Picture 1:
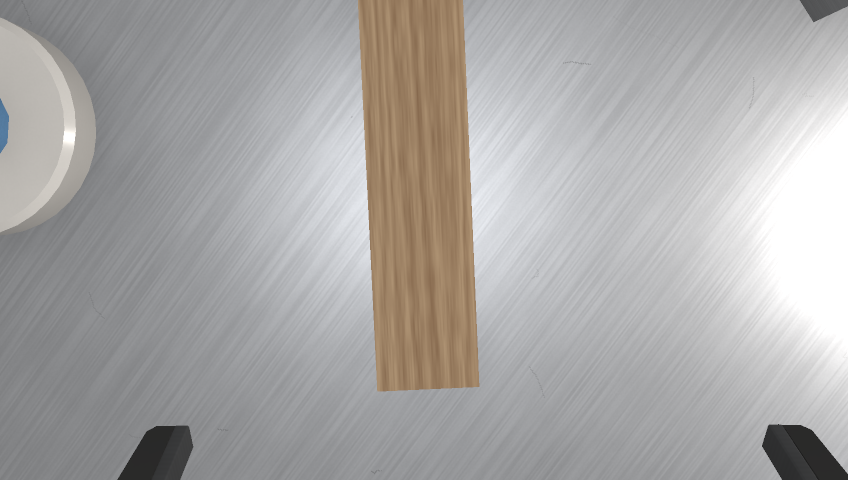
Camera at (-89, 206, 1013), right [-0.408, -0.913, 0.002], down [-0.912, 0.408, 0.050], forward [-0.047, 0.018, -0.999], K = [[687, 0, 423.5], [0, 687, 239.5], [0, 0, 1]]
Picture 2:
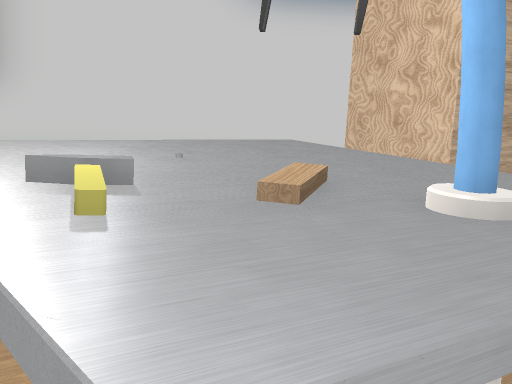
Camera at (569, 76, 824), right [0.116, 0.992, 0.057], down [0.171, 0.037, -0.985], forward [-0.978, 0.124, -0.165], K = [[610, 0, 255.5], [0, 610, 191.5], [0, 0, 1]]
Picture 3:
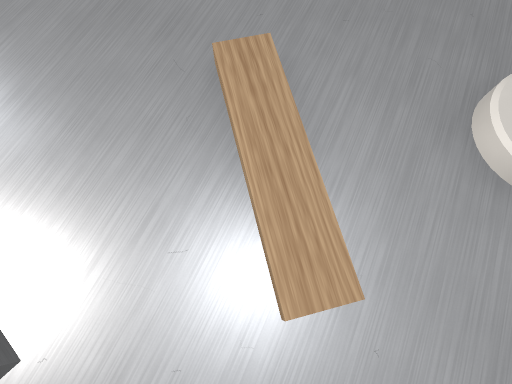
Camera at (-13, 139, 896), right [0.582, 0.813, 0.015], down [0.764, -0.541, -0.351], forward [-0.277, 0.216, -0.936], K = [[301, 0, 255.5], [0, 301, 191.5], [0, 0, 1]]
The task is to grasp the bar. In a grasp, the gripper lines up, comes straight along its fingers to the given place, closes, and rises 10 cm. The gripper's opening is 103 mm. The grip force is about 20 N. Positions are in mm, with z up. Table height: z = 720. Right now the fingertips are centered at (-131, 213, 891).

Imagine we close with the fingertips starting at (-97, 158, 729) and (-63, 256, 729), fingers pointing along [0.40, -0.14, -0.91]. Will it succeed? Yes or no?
Yes
